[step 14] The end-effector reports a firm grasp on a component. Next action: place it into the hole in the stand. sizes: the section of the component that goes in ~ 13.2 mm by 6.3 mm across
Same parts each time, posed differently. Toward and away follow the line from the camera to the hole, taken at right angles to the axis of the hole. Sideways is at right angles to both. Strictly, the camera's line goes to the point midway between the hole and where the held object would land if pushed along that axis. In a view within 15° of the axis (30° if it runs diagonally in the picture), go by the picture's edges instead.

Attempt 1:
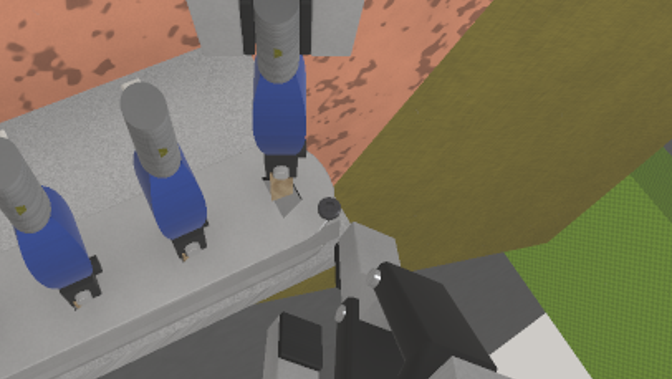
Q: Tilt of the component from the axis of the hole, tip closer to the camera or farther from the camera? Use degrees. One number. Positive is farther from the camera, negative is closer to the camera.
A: 0.9

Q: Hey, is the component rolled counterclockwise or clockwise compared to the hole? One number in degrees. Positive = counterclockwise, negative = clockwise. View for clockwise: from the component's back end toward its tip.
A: -26.3

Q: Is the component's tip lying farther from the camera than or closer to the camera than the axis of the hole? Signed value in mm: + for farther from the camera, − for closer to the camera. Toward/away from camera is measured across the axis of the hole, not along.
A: 2

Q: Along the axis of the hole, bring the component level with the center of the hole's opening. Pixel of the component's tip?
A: [282, 185]

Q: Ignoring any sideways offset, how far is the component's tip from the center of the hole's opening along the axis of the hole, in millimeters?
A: 2 mm

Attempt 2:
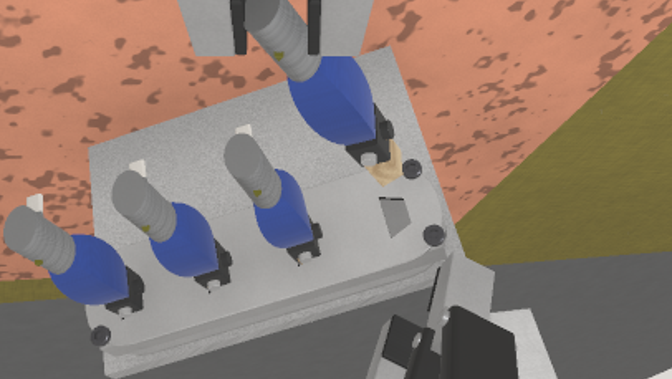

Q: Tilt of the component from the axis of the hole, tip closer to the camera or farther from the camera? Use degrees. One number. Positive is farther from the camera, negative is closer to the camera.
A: -4.1

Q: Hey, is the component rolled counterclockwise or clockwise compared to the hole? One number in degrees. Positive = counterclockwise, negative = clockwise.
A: -12.0

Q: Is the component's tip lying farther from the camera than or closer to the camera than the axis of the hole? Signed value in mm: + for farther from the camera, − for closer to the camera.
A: 2

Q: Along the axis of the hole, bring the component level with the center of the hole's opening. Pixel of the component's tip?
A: [405, 205]

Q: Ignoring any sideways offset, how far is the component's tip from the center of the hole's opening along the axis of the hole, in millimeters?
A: 31 mm

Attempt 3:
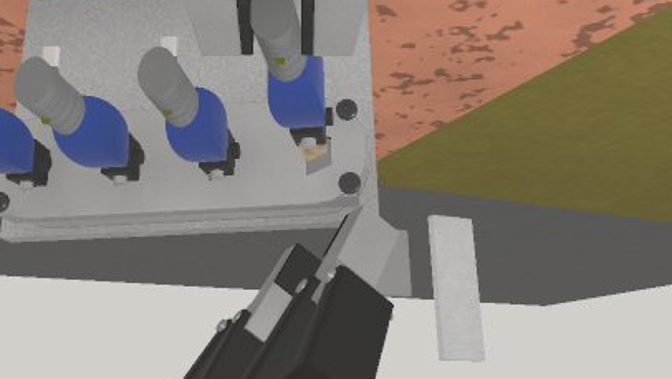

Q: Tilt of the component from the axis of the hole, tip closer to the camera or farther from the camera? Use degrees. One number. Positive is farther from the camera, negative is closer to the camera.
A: 0.0

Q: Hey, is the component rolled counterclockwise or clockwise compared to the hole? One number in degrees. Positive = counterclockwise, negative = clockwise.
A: 0.0

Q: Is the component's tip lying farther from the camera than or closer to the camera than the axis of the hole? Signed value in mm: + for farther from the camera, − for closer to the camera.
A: 0

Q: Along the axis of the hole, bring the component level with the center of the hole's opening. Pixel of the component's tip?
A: [319, 150]

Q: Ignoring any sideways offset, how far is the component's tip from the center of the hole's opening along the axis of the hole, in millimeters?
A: 8 mm

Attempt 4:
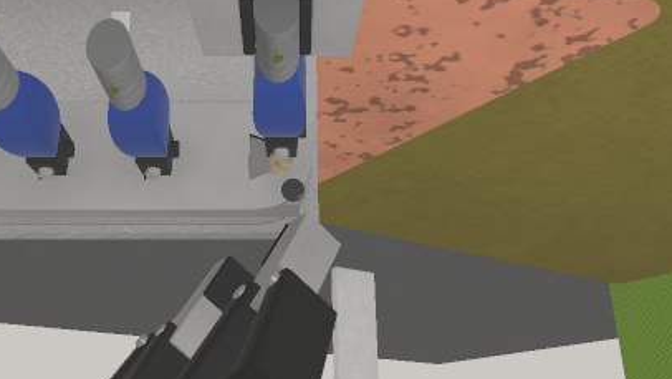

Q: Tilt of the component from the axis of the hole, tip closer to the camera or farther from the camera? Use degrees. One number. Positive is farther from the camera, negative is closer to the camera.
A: 0.0

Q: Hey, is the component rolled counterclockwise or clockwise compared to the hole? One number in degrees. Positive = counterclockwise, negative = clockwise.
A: 0.0

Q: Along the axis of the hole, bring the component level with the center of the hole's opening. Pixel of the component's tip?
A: [282, 156]

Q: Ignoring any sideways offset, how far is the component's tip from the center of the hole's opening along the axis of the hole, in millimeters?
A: 0 mm

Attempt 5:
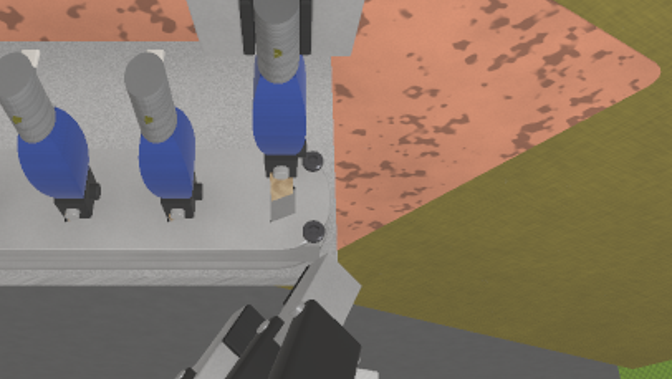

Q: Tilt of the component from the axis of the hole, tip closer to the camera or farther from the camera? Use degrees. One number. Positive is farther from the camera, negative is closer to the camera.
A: 0.0

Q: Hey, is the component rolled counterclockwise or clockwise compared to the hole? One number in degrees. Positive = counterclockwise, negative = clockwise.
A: 0.0

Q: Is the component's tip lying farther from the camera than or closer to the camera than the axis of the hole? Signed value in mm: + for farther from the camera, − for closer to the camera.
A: 0

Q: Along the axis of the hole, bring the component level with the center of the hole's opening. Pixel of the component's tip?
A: [283, 200]

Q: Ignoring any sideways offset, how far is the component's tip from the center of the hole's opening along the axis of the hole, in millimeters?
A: 12 mm

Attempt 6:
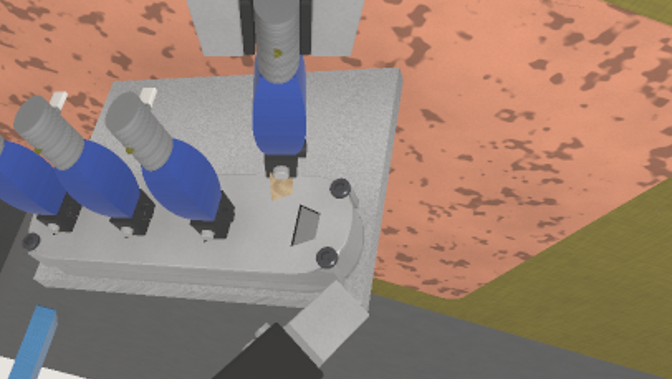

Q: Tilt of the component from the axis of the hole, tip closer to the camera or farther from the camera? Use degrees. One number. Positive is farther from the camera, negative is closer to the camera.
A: 12.5

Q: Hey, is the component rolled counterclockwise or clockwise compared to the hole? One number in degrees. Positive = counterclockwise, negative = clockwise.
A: 11.4

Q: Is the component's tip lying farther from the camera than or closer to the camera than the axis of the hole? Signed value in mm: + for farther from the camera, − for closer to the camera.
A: 2

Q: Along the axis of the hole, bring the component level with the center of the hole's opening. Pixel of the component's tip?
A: [307, 219]

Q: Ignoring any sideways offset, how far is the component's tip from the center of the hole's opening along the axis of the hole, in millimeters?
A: 24 mm

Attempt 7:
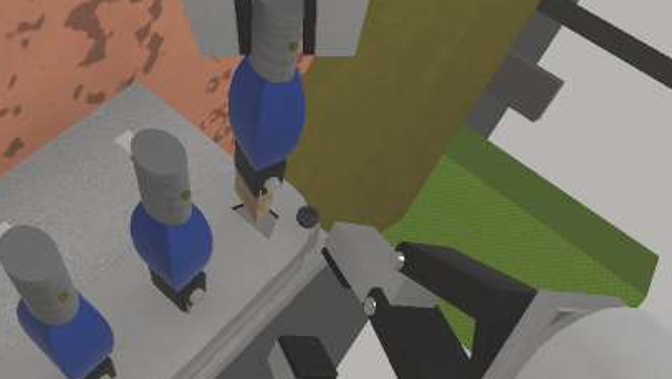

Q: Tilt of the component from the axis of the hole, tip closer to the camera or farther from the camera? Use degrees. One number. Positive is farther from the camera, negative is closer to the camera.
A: -2.1

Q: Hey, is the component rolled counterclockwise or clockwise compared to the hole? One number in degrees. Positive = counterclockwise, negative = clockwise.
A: -18.0

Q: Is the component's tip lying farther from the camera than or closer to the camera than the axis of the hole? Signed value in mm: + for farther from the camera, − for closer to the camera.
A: 1

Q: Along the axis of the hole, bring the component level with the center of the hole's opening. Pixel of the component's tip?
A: [254, 211]

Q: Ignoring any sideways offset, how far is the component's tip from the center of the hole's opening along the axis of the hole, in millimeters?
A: 5 mm

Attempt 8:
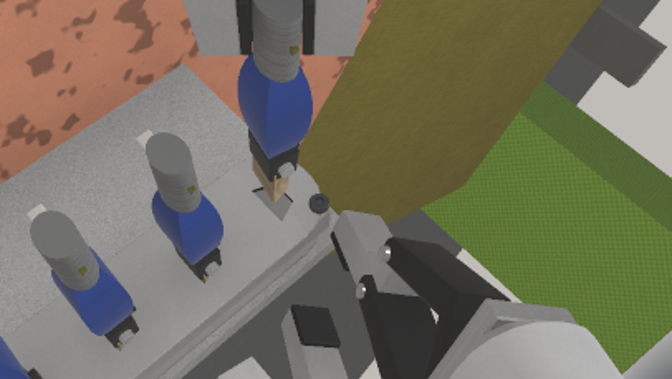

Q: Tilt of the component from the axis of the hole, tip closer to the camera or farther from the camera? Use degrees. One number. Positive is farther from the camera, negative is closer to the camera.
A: 0.0

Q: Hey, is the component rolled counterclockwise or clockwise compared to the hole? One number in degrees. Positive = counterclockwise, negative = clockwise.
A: -11.5

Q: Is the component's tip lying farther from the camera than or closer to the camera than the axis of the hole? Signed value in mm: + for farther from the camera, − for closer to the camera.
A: -6

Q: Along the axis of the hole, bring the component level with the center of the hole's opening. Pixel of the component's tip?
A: [274, 216]

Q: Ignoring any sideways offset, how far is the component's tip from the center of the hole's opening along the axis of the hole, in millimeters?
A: 23 mm
